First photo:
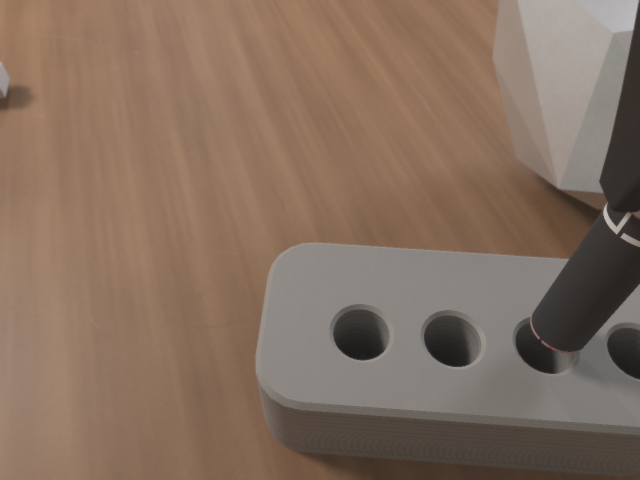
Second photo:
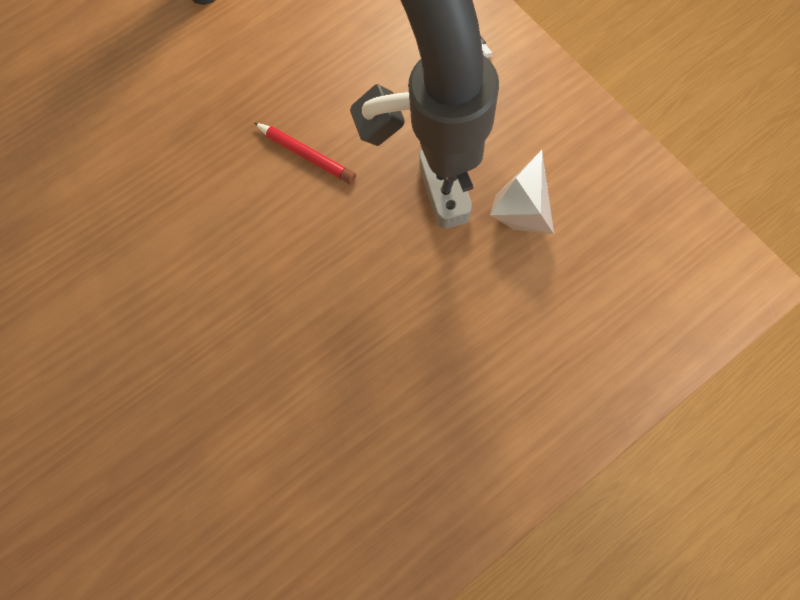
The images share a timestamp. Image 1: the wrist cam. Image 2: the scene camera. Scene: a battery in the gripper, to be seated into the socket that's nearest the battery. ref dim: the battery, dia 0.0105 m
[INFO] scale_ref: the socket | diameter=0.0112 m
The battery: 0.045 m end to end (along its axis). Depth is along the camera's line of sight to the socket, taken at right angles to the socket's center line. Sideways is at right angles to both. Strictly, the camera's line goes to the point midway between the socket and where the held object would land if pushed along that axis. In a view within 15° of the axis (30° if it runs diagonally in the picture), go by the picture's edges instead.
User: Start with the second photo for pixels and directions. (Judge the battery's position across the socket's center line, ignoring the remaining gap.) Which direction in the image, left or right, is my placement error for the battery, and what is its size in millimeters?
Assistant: Right, 0.8 mm
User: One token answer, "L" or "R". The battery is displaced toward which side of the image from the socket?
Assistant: R
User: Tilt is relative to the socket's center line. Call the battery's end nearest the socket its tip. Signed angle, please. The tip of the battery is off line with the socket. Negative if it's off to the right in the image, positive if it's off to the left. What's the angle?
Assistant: 6°
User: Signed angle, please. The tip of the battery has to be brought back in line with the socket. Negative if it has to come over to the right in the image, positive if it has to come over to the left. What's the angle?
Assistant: -6°
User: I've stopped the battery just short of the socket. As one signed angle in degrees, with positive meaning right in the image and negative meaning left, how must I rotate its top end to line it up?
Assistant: -6°
